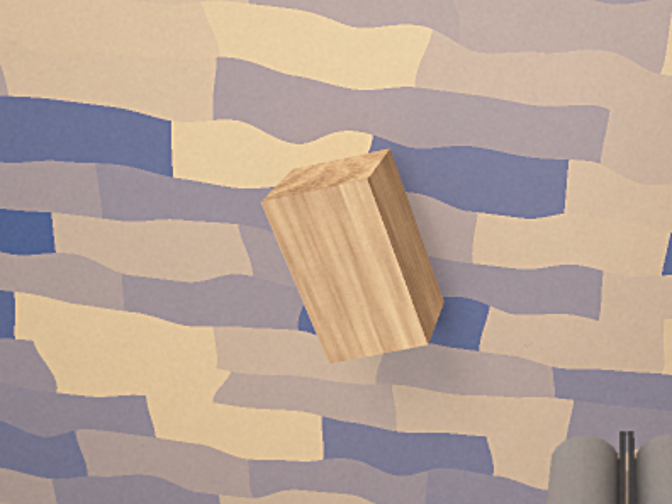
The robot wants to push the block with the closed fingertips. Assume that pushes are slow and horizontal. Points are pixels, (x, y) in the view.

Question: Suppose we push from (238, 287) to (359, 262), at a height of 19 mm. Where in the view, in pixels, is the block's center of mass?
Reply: (359, 256)

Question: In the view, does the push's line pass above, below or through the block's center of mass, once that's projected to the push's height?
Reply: Through it

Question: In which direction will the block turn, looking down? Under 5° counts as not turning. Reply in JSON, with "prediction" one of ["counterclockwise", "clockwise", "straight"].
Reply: {"prediction": "straight"}
